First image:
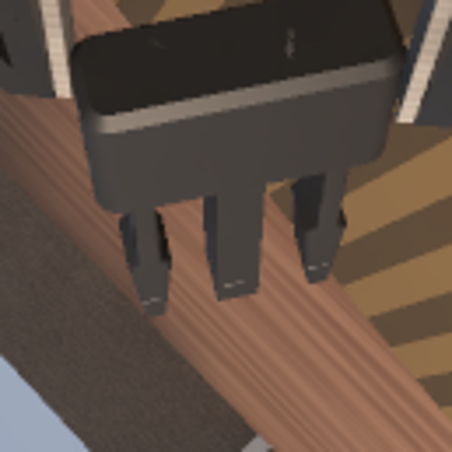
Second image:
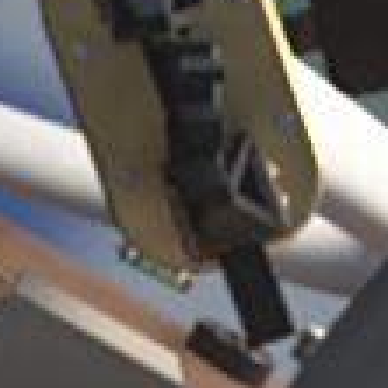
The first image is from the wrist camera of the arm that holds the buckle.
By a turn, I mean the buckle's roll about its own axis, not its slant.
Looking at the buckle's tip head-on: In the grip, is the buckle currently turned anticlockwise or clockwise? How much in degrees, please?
17° clockwise
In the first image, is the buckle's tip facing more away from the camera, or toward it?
away
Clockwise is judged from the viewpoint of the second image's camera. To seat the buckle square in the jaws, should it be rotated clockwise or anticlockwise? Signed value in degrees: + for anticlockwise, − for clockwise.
17
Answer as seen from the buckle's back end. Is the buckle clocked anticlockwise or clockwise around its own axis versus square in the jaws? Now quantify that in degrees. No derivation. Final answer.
17° anticlockwise
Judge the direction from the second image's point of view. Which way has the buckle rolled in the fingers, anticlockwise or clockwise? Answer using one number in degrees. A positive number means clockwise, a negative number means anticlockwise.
17
